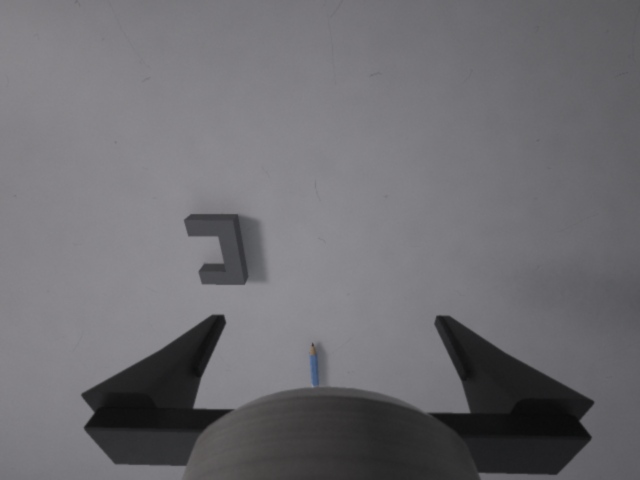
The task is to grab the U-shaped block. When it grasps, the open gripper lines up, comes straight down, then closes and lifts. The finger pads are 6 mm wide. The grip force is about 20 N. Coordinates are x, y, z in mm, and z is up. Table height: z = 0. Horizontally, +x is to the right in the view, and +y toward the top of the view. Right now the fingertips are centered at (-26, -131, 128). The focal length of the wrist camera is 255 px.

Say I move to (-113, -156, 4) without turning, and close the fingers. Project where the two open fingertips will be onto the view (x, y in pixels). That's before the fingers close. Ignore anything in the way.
(184, 237) and (284, 236)

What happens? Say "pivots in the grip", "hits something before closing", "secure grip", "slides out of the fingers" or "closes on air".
secure grip

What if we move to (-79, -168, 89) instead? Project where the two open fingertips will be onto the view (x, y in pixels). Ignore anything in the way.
(175, 313) and (318, 313)

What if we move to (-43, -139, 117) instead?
(202, 313) and (387, 313)

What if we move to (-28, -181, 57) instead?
(265, 297) and (384, 297)

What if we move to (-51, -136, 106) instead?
(195, 294) and (370, 294)

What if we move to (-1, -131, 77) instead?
(292, 258) and (444, 258)

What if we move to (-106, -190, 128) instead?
(105, 389) and (268, 392)

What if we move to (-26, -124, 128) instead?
(222, 306) and (438, 306)

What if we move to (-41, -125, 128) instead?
(190, 308) and (403, 309)
